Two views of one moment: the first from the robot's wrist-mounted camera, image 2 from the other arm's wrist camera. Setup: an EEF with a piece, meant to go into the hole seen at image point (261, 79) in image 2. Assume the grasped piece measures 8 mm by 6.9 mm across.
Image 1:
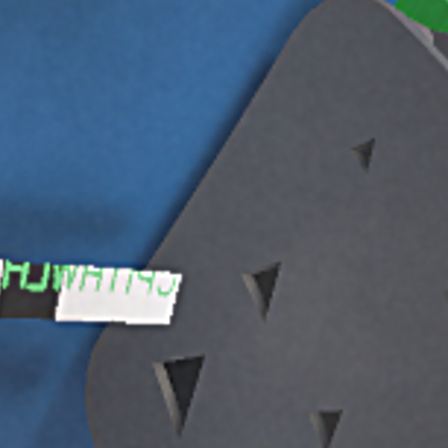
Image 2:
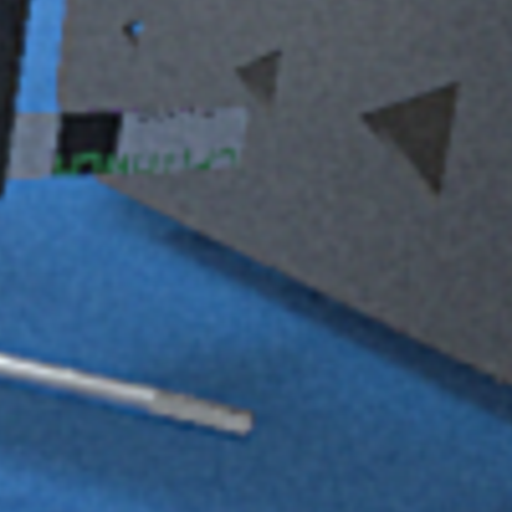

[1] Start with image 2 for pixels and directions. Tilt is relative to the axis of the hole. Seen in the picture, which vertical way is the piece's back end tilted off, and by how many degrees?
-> Up, 3°

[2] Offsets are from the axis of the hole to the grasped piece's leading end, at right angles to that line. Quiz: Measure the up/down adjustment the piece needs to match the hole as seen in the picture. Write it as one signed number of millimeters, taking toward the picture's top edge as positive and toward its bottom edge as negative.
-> +6.4 mm

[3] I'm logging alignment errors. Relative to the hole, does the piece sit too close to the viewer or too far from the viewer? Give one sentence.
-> It sits too close to the viewer.
